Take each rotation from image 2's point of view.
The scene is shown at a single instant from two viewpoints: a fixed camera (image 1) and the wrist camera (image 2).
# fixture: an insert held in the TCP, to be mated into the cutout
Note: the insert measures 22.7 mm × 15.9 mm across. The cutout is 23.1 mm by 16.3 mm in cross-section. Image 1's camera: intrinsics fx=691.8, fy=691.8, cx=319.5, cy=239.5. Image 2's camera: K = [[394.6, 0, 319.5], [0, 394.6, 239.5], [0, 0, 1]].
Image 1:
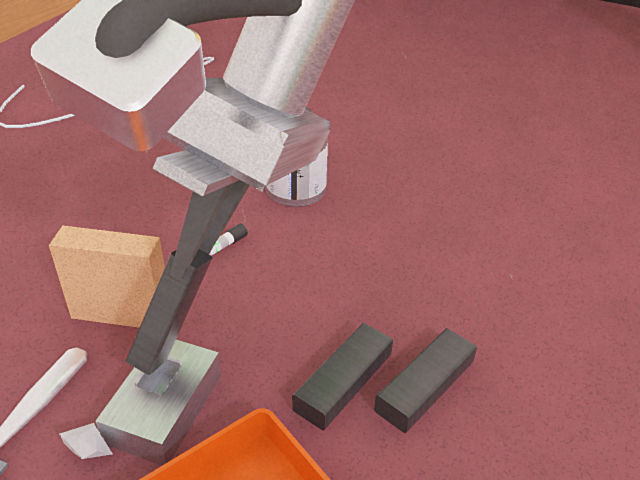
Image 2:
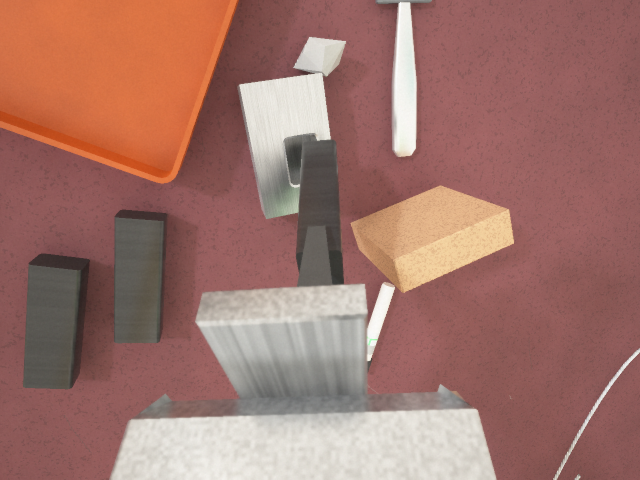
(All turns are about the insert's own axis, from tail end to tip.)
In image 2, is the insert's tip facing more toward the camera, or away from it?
away
